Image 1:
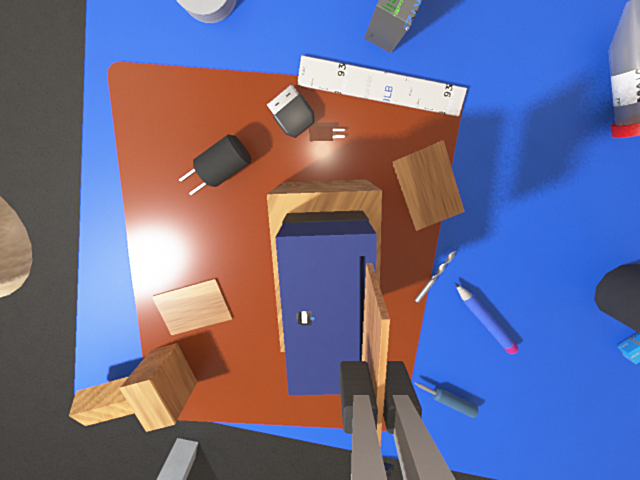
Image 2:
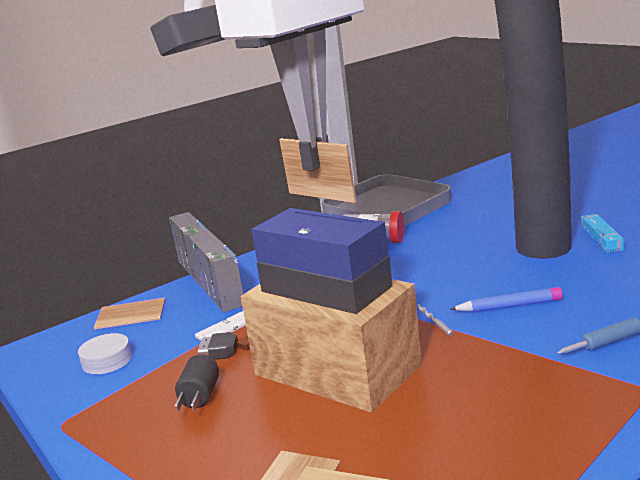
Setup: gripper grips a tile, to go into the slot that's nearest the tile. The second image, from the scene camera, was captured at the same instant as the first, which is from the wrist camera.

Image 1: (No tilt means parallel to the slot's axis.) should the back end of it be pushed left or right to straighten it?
right
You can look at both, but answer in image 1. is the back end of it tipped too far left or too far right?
left
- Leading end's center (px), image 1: (365, 329)
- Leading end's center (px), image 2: (321, 197)
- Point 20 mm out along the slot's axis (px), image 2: (324, 192)
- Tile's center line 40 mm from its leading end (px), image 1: (377, 400)
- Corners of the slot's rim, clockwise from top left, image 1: (359, 255), (365, 255), (364, 369), (359, 370)
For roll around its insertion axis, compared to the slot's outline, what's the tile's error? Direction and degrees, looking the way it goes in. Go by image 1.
Clockwise 2°
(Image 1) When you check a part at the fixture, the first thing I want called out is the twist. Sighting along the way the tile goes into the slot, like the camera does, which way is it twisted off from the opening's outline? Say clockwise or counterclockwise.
clockwise
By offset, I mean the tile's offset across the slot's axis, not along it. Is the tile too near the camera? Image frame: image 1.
Yes
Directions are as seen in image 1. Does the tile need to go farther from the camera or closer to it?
Farther from the camera, by 2.9 mm.
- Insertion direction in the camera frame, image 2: [0.13, 0.92, 0.38]
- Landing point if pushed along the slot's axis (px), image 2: (324, 216)
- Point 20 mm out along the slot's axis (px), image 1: (367, 340)
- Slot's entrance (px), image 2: (327, 217)
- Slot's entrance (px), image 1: (362, 316)
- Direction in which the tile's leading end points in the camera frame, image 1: [0.04, -0.29, 0.96]
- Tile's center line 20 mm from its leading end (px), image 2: (317, 172)
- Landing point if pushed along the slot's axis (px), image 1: (361, 311)
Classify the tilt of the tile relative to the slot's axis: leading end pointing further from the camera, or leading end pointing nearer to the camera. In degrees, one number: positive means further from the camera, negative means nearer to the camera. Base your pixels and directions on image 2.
2
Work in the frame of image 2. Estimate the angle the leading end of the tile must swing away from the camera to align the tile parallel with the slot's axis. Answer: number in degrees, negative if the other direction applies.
-2
